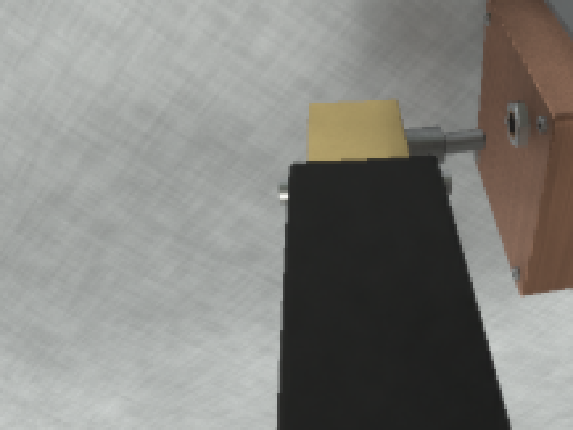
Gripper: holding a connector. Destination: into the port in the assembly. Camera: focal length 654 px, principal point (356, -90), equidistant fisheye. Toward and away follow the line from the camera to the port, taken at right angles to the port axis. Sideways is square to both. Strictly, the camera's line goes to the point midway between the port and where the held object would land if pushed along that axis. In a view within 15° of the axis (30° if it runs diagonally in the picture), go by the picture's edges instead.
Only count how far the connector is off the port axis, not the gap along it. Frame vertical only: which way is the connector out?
Toward the bottom
